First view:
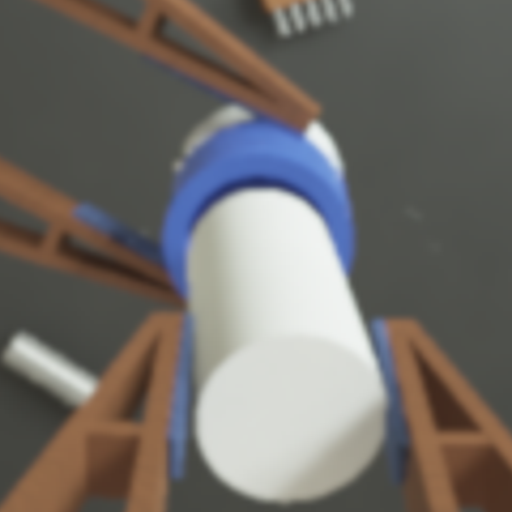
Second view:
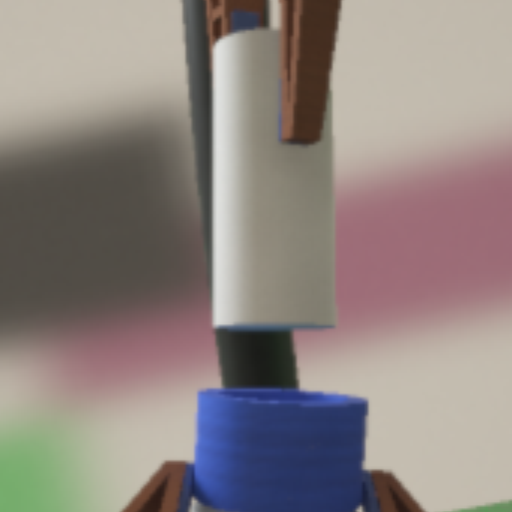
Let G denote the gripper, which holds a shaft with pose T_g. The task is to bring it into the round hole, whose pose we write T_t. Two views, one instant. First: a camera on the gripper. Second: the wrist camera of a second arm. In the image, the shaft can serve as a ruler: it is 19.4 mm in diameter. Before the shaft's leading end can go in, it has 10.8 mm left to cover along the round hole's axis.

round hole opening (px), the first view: (258, 244)
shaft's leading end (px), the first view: (259, 259)
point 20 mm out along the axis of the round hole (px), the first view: (258, 299)
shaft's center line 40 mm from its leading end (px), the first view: (287, 393)
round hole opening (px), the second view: (283, 395)
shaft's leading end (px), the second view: (275, 327)
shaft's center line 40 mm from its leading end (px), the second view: (272, 84)
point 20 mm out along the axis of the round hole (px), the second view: (289, 269)
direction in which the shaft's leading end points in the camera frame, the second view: [0.00, 1.00, -0.03]
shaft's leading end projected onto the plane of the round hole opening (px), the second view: (271, 395)
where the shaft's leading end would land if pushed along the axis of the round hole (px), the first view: (258, 231)

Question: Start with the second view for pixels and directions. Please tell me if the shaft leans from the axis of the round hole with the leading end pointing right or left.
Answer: right

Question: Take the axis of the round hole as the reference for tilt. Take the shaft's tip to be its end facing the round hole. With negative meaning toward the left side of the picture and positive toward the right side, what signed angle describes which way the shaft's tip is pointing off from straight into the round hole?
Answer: +2.7°

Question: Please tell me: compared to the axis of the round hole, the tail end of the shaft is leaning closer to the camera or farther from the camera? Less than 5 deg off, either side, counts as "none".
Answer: none

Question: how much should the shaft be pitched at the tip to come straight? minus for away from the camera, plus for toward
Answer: -3.4°
